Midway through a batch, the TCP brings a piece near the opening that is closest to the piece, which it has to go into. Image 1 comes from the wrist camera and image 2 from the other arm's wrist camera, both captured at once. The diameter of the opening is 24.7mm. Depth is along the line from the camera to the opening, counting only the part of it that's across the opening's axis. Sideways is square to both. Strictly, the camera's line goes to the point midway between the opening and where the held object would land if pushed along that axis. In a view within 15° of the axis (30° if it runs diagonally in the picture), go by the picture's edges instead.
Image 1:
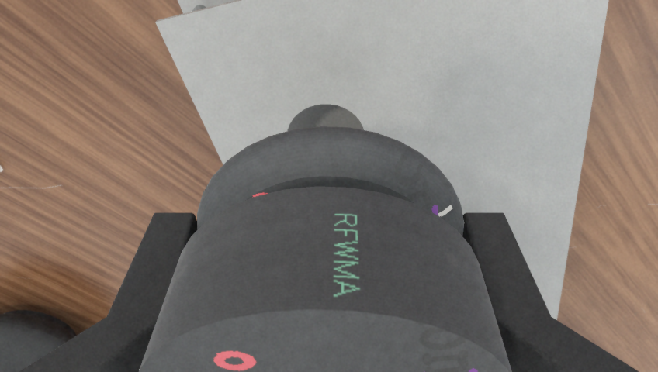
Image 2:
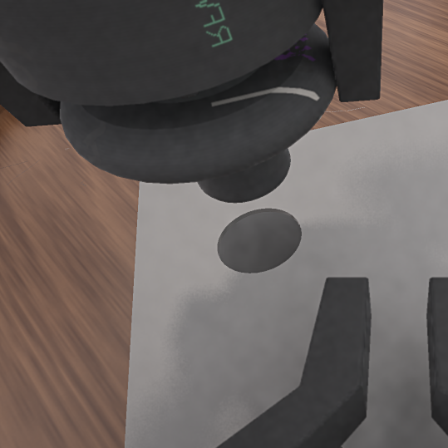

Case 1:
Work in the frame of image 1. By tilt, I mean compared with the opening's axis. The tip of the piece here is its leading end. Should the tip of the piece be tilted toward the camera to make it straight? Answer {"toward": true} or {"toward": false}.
{"toward": false}
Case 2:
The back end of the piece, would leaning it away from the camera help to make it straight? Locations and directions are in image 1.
No
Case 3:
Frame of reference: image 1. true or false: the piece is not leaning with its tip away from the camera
true
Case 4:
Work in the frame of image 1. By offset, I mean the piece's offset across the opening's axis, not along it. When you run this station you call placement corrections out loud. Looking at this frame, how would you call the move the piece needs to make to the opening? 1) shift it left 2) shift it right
1
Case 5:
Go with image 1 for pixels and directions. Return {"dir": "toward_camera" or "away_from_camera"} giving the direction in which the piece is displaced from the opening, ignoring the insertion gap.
{"dir": "toward_camera"}
